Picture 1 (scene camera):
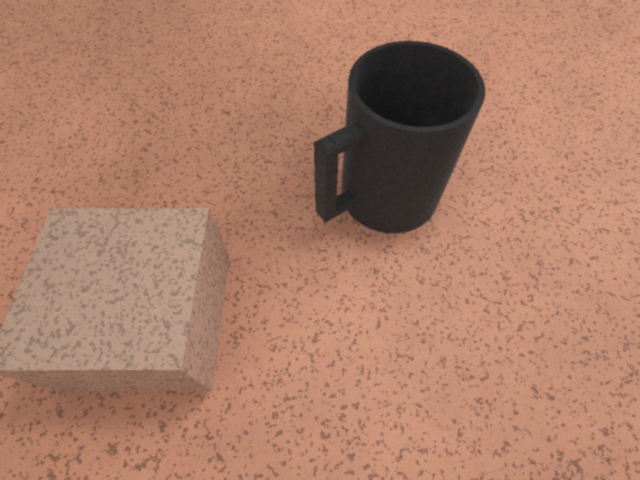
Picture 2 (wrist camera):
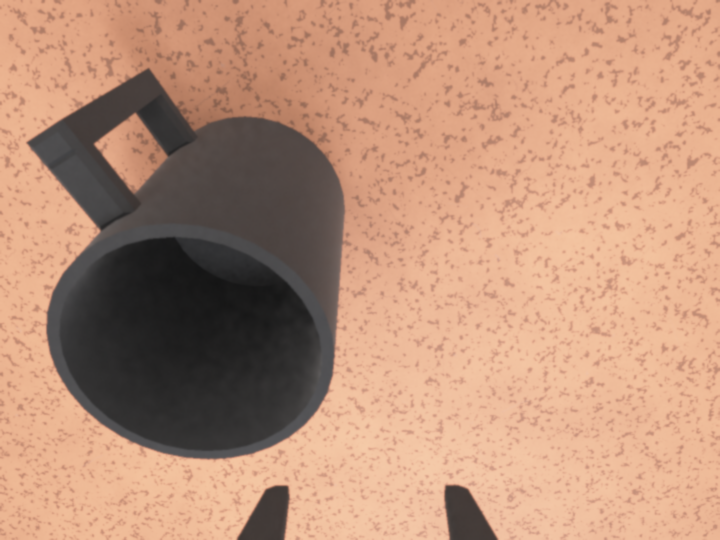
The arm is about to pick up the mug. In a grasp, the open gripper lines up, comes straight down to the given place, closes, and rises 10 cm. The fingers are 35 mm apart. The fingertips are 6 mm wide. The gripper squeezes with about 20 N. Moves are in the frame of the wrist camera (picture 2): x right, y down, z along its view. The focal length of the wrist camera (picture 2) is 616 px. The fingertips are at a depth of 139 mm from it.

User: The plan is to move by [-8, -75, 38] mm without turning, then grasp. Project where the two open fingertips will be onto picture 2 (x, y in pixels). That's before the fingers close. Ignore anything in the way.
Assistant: [278, 184] and [399, 183]

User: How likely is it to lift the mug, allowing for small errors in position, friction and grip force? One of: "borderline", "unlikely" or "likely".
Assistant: unlikely

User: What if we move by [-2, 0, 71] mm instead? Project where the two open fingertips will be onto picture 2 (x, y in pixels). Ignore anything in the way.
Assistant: [307, 416] and [409, 416]

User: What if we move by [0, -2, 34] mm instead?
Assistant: [303, 440] and [427, 440]

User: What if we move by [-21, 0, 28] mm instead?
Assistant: [222, 455] and [351, 454]

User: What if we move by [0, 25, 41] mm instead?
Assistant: [305, 528] and [425, 528]

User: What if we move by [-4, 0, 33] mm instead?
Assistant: [289, 449] and [414, 449]

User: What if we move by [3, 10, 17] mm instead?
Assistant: [308, 507] and [446, 507]
